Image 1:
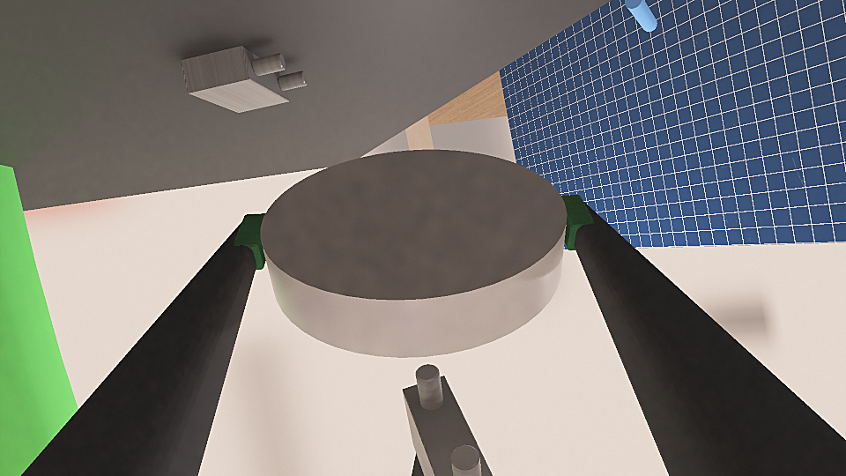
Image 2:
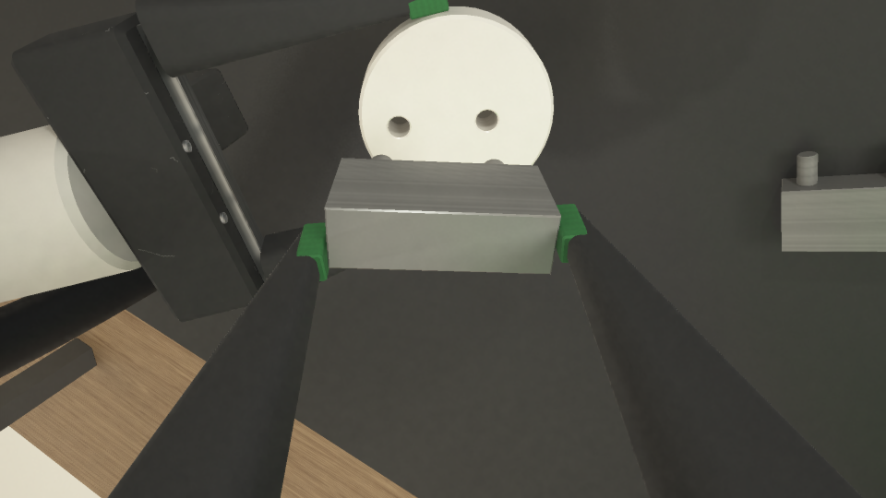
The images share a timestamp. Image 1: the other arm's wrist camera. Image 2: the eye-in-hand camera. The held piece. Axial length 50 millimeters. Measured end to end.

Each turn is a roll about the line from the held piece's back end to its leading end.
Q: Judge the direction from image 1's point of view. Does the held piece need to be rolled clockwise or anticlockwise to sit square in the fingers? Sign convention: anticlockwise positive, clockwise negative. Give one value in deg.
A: -7

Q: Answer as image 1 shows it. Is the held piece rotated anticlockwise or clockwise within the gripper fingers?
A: anticlockwise

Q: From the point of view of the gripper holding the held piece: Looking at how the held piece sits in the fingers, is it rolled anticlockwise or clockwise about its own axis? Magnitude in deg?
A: 7 degrees clockwise
